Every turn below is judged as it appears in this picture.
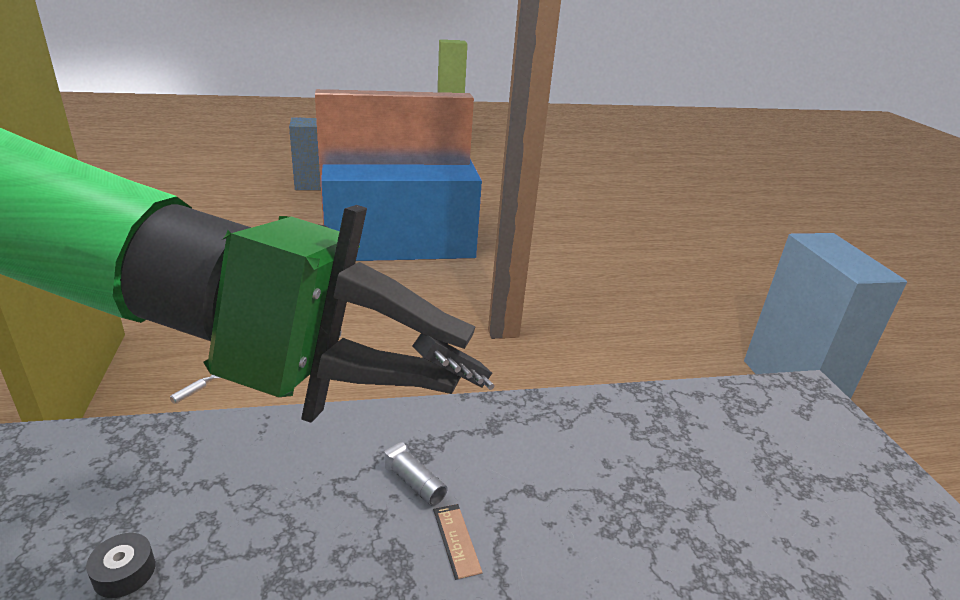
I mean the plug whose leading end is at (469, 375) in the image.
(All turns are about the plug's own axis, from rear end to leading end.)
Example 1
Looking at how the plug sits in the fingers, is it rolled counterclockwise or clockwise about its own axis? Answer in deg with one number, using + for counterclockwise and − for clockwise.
-24
